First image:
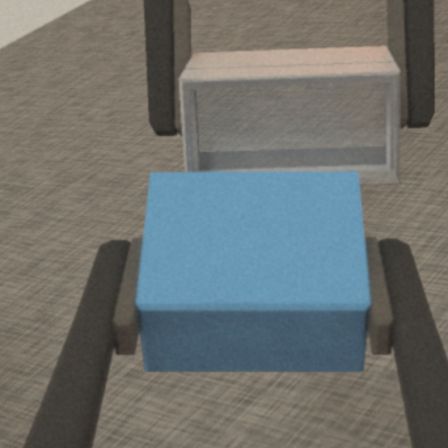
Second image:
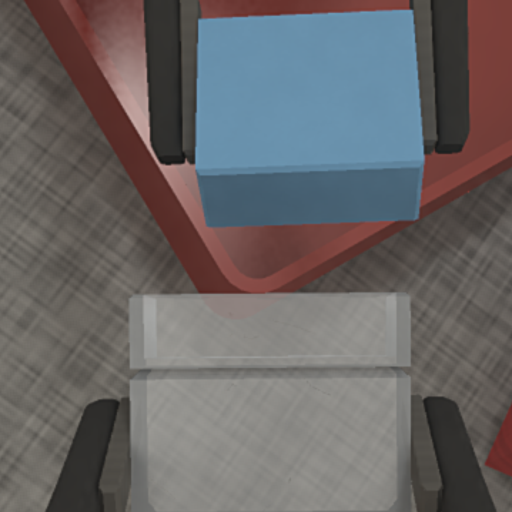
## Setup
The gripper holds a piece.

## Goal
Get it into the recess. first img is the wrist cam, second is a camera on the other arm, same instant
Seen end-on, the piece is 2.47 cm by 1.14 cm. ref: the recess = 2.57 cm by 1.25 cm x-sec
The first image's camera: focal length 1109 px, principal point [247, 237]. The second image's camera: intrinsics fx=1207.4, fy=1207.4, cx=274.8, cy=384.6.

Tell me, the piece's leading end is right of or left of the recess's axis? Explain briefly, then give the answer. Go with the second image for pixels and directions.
Leading end at [310, 198], recess at [270, 296]
Gap along the axis ≈ 11.1 mm
Pushed straight in, it lands at [311, 297]
Its miss has a component of 41.3 px right
Scale that way ≈ 9.13 px/mm
Offset = 41.3 / 9.13 = 4.5 mm
=> right
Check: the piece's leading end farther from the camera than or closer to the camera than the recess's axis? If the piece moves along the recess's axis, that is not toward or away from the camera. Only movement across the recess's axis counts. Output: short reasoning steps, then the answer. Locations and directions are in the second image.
The second image: leading end at [310, 198], recess at [270, 296]
The first image: leading end at [254, 204], recess at [290, 133]
Let g be the gap along the axis, d the offset away from the second image's camera, and s the offset to the right in the second image
s ≈ 4.5 mm
In the second image it looks 10.8 mm out along the axis: 1.0 g - 0.04 d = 10.8
In the first image it looks 8.7 mm out along the axis: 0.22 g + 0.98 d + 0.03 s = 8.7
Solving: g = 11.1 mm, d = 6.3 mm
=> farther
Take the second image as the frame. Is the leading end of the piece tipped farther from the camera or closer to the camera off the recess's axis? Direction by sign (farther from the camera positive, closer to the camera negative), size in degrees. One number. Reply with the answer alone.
-27
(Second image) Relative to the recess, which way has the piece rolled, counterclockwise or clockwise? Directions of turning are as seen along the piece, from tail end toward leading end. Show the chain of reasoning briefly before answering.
Across its leading end, its midline runs from [205, 202] to [416, 194]
Matched to the recess, that would run from [205, 200] to [416, 197]
So it's rolled about 2° clockwise
=> clockwise
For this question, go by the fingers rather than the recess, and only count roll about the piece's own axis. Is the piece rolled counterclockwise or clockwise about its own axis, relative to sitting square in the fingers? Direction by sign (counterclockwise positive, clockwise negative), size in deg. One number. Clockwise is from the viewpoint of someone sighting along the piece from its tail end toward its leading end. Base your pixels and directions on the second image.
0
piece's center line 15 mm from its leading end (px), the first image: [253, 294]
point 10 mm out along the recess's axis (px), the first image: [290, 151]
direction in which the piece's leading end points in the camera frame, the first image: [0.01, -0.71, 0.71]
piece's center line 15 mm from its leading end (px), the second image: [307, 90]
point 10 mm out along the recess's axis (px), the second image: [269, 202]
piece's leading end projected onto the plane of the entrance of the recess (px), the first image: [257, 180]
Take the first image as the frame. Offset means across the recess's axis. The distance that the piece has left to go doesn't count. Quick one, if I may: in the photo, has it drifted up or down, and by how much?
Down, 6.4 mm
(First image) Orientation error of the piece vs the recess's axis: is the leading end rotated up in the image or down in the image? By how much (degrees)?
27 deg up
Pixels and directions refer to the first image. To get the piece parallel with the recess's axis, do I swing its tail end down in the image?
no
